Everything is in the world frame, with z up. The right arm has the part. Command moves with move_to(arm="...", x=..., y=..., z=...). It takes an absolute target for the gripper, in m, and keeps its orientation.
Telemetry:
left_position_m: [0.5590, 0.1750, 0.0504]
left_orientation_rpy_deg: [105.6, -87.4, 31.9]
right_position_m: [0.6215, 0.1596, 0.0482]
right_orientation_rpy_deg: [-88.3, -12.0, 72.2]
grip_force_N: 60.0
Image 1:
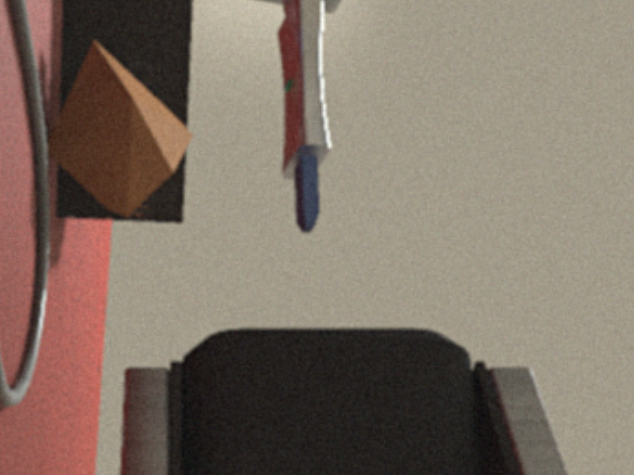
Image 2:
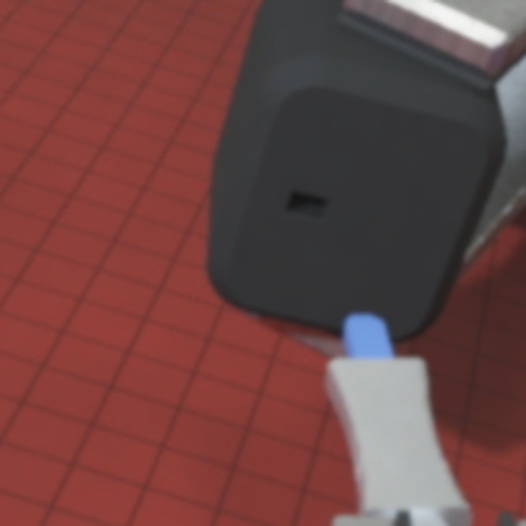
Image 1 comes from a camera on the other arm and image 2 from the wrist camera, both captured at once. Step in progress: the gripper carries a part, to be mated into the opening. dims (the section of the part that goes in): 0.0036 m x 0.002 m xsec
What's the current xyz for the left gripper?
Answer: [0.5590, 0.1750, 0.0504]
